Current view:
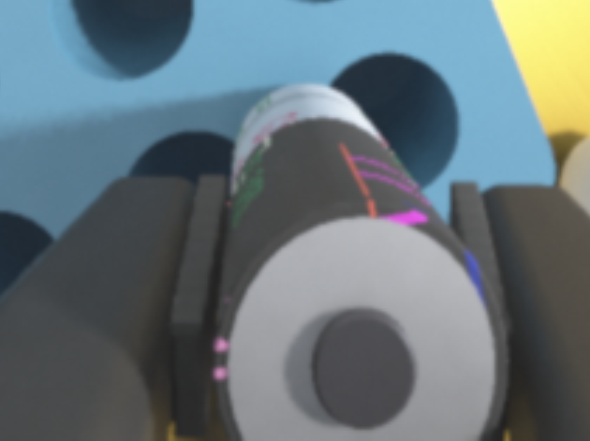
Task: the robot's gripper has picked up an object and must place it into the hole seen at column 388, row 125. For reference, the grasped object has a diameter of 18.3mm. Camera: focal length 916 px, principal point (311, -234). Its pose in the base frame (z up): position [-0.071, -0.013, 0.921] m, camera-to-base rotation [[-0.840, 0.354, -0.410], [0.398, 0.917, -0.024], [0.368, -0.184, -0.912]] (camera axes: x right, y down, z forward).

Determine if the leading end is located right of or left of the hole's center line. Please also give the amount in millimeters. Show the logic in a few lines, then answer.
Leading end at (304, 156), hole at (388, 125)
Gap along the axis ≈ 3.1 mm
Pushed straight in, it lands at (304, 148)
Its miss has a component of 87.4 px left
Scale that way ≈ 7.46 px/mm
Offset = 87.4 / 7.46 = 11.7 mm
Answer: Left, 11.7 mm
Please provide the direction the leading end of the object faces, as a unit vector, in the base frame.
[-0.27, 0.15, -0.95]
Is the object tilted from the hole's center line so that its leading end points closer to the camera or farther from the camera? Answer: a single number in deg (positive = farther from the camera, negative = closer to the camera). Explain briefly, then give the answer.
If it were straight, the object would be seen about 19° from end-on
It's seen about 11° from end-on
Its back end leans 19 - 11 = 8° closer to the camera, so its leading end points farther from the camera
Answer: 8
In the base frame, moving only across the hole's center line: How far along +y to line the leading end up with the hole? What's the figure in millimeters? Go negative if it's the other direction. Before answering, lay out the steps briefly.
Move right ≈ 11.7 mm, along [-0.92, 0.17, 0.35]
Move farther from the camera ≈ 0.0 mm, along [0.16, 0.99, -0.04]
y: 11.7 × 0.17 + 0.0 × 0.99 = 2.0 mm
Answer: 2.0
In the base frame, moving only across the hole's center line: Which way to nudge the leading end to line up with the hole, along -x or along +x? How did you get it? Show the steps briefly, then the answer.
Move right ≈ 11.7 mm, along [-0.92, 0.17, 0.35]
Move farther from the camera ≈ 0.0 mm, along [0.16, 0.99, -0.04]
x: 11.7 × -0.92 + 0.0 × 0.16 = -10.8 mm
Answer: -x
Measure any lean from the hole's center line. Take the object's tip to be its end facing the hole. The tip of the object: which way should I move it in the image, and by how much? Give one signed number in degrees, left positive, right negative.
-3°
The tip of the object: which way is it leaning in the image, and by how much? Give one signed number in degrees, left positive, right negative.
3°
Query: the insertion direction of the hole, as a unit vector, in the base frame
[-0.35, 0.02, -0.94]
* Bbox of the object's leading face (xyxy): [234, 83, 374, 232]
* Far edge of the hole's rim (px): (406, 196)
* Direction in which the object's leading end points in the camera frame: [-0.06, 0.22, 0.97]
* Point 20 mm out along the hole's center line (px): (411, 183)
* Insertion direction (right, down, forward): [-0.05, 0.06, 1.00]
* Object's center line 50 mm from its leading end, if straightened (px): (329, 393)
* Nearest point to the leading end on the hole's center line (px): (391, 133)
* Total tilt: 9°
